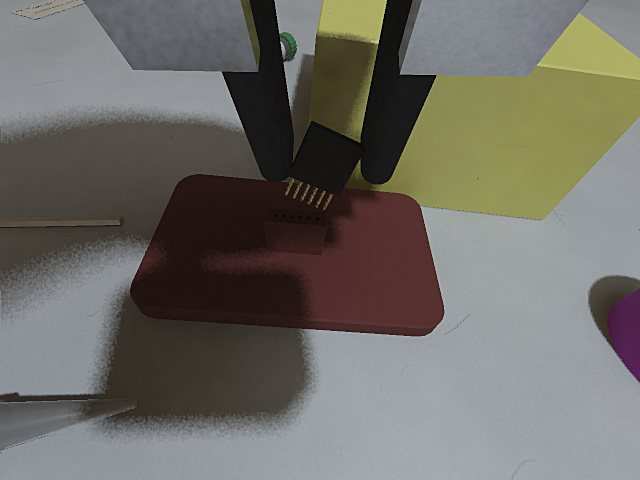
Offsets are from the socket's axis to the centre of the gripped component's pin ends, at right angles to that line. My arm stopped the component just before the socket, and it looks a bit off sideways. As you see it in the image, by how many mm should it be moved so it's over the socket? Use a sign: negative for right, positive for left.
+2.3 mm
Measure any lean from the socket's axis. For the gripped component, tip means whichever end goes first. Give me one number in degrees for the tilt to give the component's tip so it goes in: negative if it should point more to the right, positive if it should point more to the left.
-19.2°
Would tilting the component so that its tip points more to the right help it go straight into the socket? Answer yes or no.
yes
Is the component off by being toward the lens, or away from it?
Away from the lens, 3.3 mm.
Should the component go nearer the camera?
Yes
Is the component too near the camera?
No
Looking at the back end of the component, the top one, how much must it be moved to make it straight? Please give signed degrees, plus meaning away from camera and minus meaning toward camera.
-17.1°
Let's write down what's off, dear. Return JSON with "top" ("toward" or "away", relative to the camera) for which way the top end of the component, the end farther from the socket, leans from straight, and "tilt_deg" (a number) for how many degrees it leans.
{"top": "away", "tilt_deg": 17.1}
